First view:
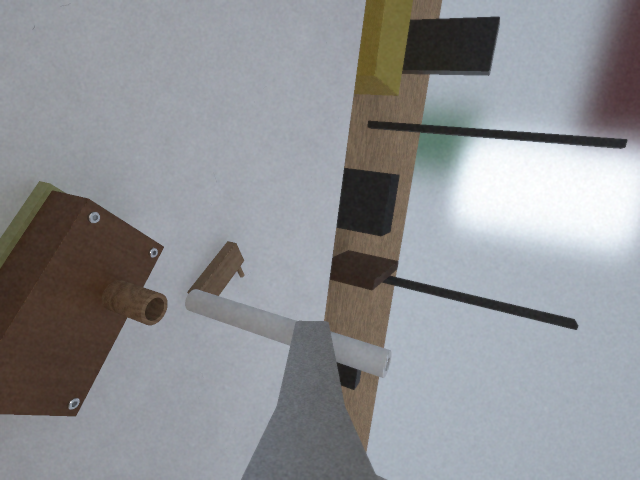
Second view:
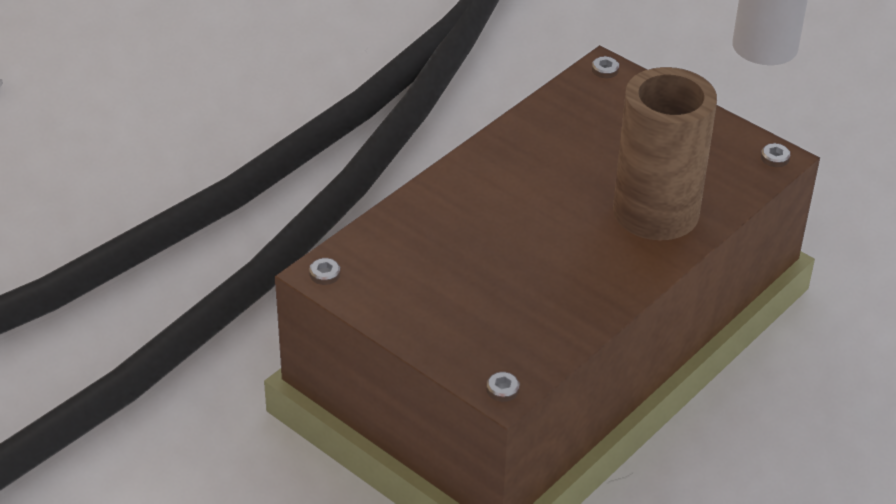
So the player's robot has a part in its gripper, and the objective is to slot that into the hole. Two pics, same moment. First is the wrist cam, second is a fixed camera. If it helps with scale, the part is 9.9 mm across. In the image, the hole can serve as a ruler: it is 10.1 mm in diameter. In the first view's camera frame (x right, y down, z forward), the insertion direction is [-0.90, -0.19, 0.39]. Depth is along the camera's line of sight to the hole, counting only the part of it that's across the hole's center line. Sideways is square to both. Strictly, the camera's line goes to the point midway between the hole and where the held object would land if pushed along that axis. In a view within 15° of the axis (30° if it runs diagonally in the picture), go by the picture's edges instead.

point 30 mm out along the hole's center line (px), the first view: (210, 329)
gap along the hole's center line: 8.8 mm
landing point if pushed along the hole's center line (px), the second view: (757, 92)

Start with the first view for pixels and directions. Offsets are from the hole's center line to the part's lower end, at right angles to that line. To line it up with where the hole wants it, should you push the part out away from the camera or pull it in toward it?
Pull in
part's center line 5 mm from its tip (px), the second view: (770, 18)
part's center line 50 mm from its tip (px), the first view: (291, 332)
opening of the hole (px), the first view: (154, 309)
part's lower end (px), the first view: (193, 300)
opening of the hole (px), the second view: (671, 94)
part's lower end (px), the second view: (765, 45)
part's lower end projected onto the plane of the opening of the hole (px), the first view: (178, 295)
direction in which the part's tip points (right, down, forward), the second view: [-0.02, 0.73, 0.68]
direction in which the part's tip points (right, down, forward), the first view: [-0.90, -0.19, 0.39]

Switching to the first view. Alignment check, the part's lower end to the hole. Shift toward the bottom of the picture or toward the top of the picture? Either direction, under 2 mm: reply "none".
down

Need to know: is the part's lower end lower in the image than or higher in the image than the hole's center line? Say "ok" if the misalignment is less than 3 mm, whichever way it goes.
higher
